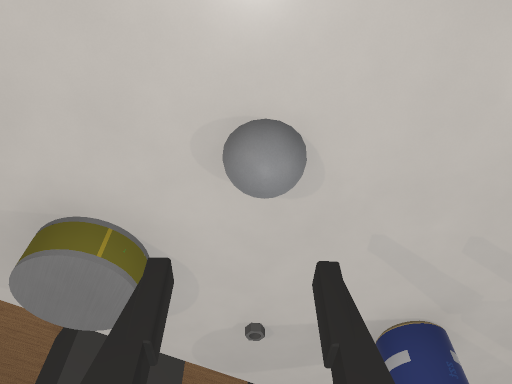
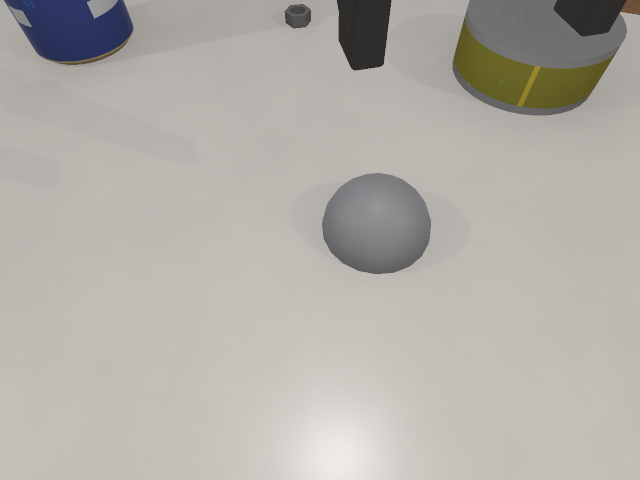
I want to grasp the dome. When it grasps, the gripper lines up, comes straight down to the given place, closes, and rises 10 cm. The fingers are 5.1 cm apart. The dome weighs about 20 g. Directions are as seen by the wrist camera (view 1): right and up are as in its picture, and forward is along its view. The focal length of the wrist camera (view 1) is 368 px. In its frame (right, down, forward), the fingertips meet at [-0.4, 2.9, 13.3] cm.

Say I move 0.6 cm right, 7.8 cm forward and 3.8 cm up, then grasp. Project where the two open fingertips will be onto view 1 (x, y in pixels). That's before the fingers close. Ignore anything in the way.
[214, 174] and [303, 177]

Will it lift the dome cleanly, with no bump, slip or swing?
No.
